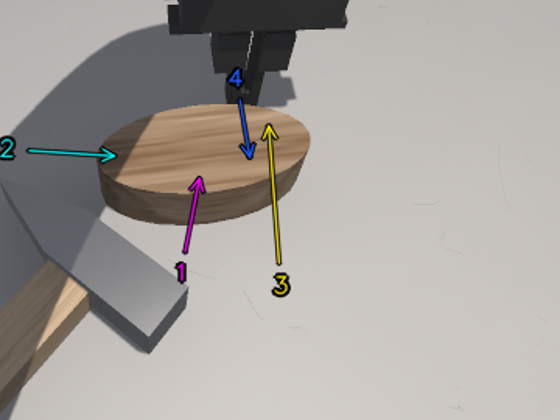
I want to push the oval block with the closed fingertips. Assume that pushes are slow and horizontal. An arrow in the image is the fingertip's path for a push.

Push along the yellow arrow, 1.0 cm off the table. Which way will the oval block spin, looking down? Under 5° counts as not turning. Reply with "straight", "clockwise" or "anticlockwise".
anticlockwise

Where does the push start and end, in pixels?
From (279, 263) to (268, 126)
